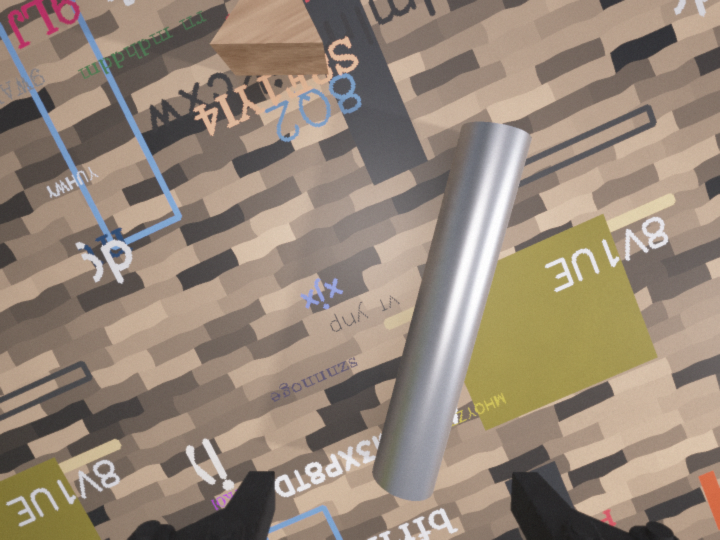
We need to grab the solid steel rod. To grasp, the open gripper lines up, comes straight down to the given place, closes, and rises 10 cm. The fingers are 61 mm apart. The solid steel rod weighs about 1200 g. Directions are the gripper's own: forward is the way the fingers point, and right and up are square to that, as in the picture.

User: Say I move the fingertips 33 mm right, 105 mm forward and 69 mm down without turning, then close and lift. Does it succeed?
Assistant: No

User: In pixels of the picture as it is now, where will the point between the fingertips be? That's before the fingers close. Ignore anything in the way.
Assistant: (436, 486)
